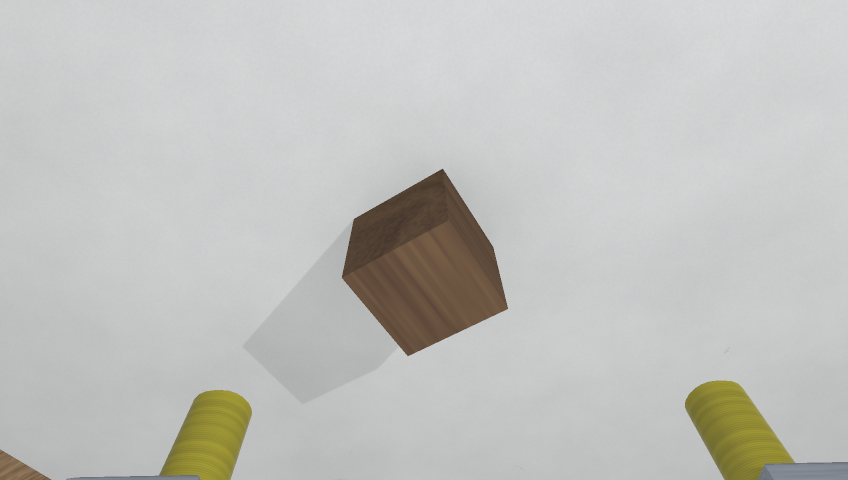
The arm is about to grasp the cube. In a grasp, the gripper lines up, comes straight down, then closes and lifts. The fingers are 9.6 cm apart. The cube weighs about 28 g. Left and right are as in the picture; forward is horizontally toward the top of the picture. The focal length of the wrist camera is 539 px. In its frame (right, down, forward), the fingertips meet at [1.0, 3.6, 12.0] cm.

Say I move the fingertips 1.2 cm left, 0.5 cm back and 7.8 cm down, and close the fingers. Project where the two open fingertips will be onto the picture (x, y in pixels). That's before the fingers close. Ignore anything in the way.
[278, 245] and [551, 240]

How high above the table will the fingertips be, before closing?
0.3 cm

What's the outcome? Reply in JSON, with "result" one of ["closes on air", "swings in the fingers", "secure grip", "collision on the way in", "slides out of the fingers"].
{"result": "secure grip"}
